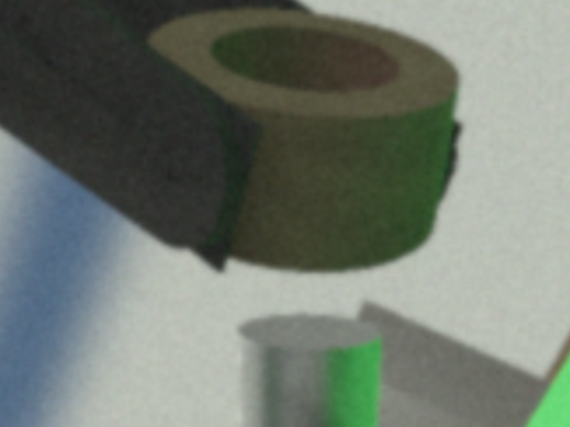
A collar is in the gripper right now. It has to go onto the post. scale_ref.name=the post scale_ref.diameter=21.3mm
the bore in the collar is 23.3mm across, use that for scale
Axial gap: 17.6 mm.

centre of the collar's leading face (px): (298, 204)
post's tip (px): (310, 330)
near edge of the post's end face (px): (310, 349)
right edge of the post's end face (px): (381, 332)
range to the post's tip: 13.4 cm
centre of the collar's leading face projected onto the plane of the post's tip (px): (298, 333)
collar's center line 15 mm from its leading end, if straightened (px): (298, 80)
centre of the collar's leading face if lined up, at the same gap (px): (311, 203)

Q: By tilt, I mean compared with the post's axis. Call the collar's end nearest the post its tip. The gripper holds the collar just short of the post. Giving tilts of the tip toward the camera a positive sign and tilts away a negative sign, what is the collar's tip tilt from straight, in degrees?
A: -18°

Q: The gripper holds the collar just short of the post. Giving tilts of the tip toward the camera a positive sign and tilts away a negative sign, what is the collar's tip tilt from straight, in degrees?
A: -18°

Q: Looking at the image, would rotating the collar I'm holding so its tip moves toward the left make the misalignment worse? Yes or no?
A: Yes

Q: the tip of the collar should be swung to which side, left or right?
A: right
